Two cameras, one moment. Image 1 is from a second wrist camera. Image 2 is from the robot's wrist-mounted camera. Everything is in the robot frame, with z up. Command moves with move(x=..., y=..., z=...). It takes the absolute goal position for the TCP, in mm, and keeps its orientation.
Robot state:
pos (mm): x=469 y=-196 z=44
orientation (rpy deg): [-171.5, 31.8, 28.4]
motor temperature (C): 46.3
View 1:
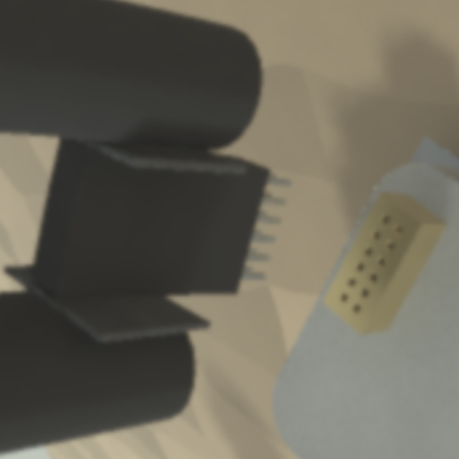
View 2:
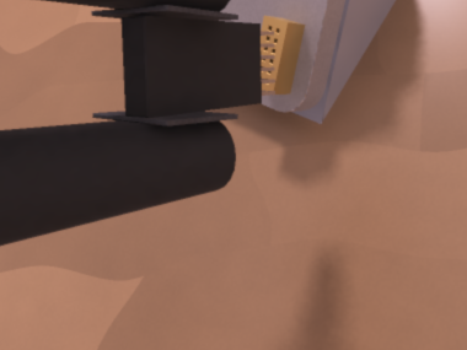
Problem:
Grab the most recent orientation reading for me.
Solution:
[-171.5, 31.8, 28.4]
